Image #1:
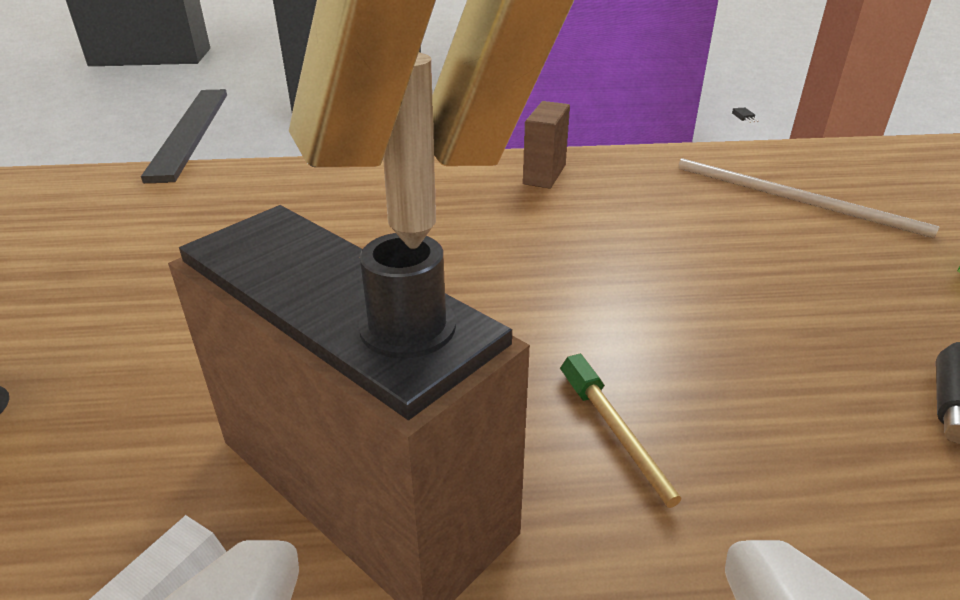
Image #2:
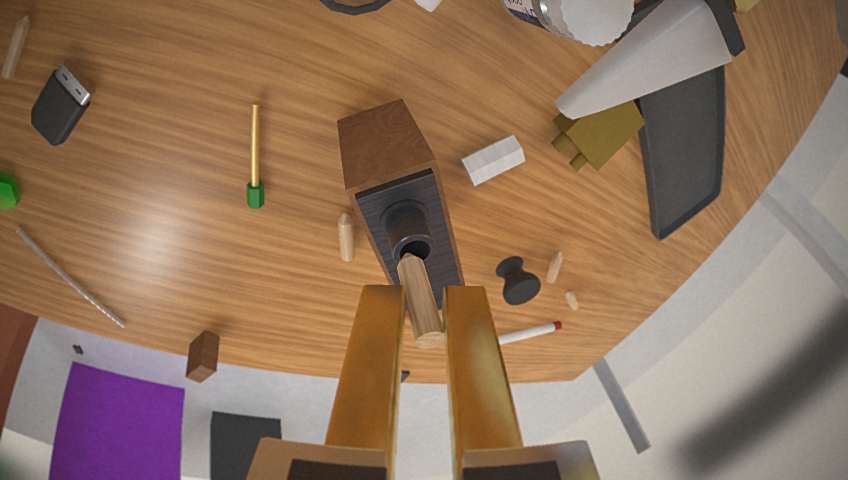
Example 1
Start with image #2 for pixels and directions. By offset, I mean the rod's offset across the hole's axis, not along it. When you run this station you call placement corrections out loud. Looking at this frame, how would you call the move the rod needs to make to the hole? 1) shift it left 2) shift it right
2
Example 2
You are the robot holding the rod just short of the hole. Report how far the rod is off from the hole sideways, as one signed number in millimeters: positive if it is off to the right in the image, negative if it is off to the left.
-3 mm
